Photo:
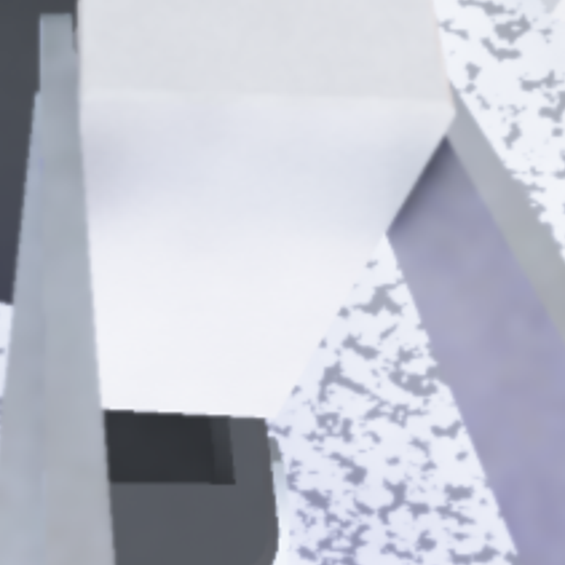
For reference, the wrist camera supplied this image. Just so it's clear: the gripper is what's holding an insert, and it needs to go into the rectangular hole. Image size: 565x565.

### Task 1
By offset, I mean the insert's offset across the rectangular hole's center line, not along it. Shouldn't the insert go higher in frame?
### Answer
Yes

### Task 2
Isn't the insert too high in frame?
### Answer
No

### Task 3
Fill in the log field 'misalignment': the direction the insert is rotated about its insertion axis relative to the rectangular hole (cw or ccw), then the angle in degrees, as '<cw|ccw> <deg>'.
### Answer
cw 2

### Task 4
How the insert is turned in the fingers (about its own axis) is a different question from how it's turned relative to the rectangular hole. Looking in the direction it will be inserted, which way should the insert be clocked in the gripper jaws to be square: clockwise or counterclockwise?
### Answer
Counterclockwise

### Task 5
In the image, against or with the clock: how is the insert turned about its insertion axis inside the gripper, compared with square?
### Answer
with the clock

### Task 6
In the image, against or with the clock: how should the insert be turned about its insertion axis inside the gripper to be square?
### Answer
against the clock
